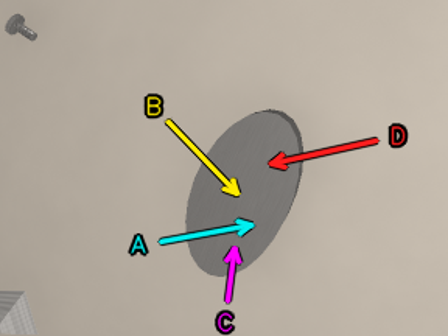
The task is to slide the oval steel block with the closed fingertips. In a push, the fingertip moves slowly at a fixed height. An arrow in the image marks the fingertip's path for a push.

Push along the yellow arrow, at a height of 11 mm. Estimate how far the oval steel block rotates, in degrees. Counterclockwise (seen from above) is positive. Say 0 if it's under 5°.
0
